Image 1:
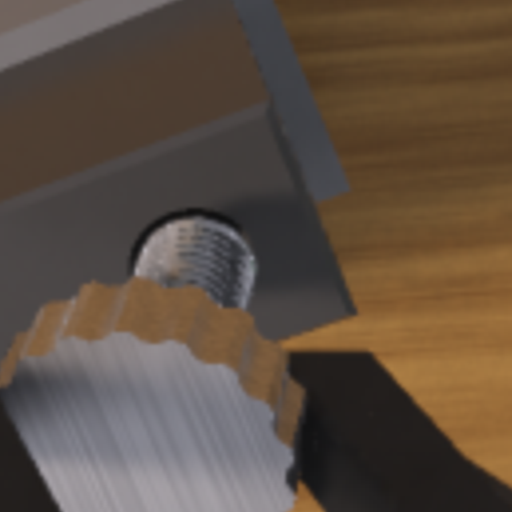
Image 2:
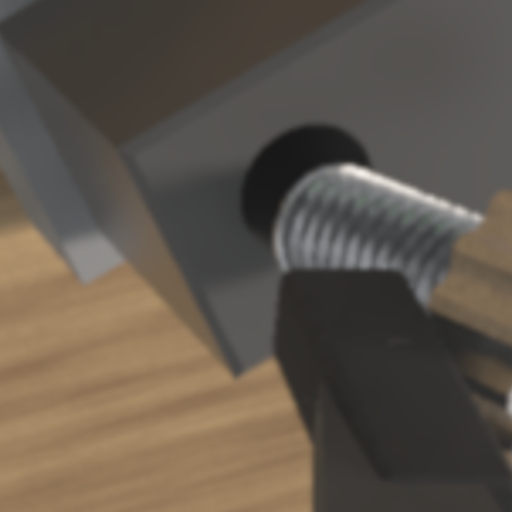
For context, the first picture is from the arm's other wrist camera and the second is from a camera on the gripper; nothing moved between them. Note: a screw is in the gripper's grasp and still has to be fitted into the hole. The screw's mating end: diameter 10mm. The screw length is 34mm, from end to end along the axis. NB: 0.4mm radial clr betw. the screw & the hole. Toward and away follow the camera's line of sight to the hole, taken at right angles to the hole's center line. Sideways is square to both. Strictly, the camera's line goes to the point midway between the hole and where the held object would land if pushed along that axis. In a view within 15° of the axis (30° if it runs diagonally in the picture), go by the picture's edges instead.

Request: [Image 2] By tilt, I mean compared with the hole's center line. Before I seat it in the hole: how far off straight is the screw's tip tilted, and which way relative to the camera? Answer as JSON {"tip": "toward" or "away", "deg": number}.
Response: {"tip": "toward", "deg": 8}
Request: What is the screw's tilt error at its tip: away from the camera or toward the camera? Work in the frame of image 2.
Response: The tip is off by 8° toward the camera.
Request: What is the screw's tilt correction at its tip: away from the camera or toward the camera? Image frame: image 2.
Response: The tip needs 8° away from the camera.
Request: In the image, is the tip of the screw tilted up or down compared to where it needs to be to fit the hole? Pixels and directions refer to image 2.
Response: down
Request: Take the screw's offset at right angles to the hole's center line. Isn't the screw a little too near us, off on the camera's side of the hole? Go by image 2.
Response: No
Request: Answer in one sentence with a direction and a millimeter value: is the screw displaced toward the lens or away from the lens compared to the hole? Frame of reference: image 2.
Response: It is displaced 1.0 mm away from the lens.
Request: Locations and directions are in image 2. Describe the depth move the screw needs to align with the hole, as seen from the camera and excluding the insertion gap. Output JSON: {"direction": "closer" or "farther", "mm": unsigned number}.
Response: {"direction": "closer", "mm": 1.0}
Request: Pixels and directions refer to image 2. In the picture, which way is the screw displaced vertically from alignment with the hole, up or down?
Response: Down
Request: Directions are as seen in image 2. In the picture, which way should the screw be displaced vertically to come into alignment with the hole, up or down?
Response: Up
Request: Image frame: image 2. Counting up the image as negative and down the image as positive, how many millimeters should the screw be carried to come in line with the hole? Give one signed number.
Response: -1.2 mm
